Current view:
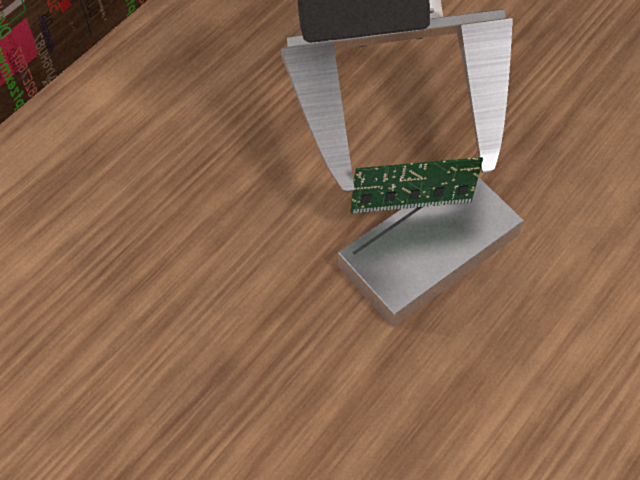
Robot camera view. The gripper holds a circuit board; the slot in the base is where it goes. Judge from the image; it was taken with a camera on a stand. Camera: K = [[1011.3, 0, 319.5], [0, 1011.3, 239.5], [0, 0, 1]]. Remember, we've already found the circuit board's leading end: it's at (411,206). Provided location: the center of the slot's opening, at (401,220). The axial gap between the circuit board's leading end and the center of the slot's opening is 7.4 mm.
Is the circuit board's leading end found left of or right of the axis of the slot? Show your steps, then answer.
Lower end at (411,206), slot at (401,220)
Gap along the axis ≈ 7.4 mm
Pushed straight in, it lands at (410,213)
Its miss has a component of 8.3 px right
Scale that way ≈ 1.72 px/mm
Offset = 8.3 / 1.72 = 4.8 mm
Answer: Right
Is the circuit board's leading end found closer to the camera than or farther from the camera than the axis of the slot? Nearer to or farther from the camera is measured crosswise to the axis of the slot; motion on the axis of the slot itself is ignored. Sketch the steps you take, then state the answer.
Lower end at (411,206), slot at (401,220)
Gap along the axis ≈ 7.4 mm
Pushed straight in, it lands at (410,213)
Its miss has a component of 7.9 px farther from the camera
Scale that way ≈ 1.45 px/mm
Offset = 7.9 / 1.45 = 5.4 mm
Answer: Farther
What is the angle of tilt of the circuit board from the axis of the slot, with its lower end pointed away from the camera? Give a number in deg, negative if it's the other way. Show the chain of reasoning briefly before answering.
Lower end at (411,206)
30 mm back along its center line: (417,175)
If it were straight, that would be at (414,178)
The difference has a component of 2.9 px farther from the camera
At about 1.5 px/mm, that's 2.9 / 1.5 = 1.9 mm
Its back end leans asin(1.9 / 30) = 4° that way, so its lower end points closer to the camera
Answer: -4
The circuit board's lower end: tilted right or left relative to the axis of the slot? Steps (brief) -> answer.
Lower end at (411,206)
30 mm back along its center line: (417,175)
If it were straight, that would be at (414,178)
The difference has a component of 2.2 px right
At about 1.81 px/mm, that's 2.2 / 1.81 = 1.2 mm
Its back end leans asin(1.2 / 30) = 2° that way, so its lower end points left
Answer: Left
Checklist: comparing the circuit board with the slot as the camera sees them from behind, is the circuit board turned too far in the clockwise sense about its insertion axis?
Yes
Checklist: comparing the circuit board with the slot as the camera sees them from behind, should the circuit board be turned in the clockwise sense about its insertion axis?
No
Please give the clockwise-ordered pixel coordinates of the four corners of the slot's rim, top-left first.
(353,251), (444,188), (447,190), (355,253)
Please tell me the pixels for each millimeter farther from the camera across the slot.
1.5
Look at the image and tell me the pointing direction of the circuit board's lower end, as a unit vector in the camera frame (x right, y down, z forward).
[-0.04, 0.55, 0.83]
